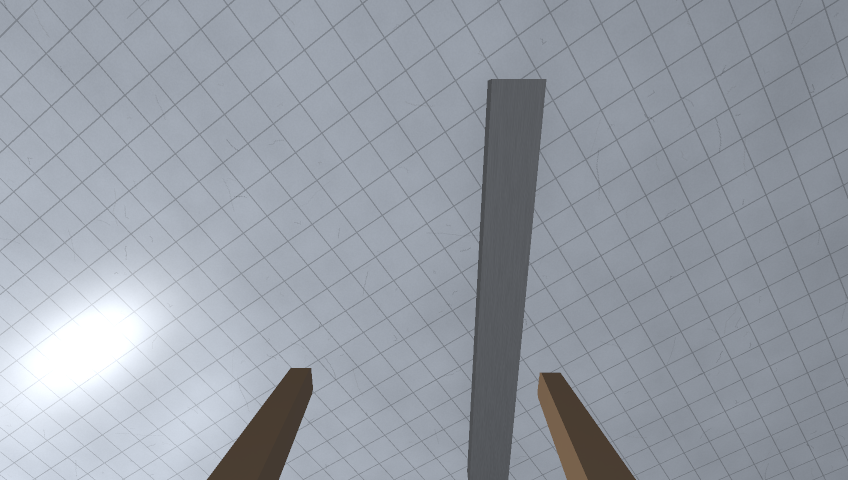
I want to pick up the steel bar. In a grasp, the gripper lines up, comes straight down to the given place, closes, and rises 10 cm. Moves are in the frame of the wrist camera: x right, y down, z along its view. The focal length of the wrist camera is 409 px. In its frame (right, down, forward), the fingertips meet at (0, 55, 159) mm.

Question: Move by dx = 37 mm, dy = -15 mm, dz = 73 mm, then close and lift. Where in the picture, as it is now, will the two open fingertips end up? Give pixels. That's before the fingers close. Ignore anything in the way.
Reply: (412, 307) and (567, 310)

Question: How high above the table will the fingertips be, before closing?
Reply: 4 mm

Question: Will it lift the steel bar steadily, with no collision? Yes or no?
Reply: Yes

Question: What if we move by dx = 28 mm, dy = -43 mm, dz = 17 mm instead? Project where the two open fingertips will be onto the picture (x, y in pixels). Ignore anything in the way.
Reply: (386, 264) and (591, 267)
